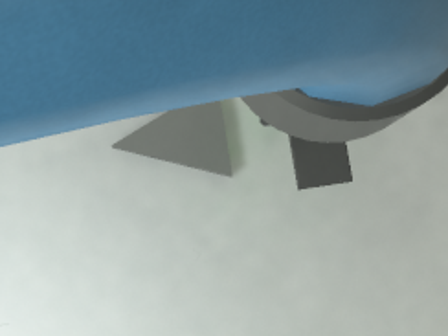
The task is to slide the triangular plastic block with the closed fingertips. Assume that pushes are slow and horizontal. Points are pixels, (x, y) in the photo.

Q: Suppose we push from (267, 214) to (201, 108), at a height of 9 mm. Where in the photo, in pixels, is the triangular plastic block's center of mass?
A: (187, 135)

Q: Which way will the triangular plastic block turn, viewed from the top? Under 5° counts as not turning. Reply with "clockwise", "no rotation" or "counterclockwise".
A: counterclockwise
